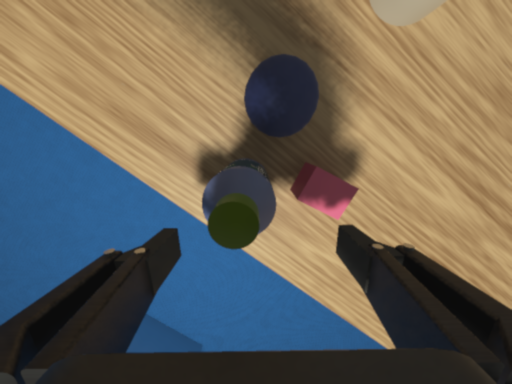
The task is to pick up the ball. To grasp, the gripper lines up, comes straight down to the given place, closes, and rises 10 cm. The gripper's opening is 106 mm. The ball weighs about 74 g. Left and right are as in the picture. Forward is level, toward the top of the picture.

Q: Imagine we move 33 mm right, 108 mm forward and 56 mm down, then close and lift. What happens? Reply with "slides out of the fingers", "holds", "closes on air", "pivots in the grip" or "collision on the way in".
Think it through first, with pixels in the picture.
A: Open fingertips: (232, 87) and (363, 84)
Their height above the table: 36 mm
Way in: clear.
The fingers overlap it by 26 mm from their tips.
Width at the pads: 60 mm
Once gripped, the pads press on it about 10° from head-on.
Weight: about 74 g
Center of mass: (280, 99), 8 mm horizontally from the middle of where it's gripped
The pads can hold that.
Answer: holds

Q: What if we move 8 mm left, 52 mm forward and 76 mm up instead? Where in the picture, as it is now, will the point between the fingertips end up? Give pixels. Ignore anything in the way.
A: (225, 203)

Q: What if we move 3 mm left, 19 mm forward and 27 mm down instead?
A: (253, 202)
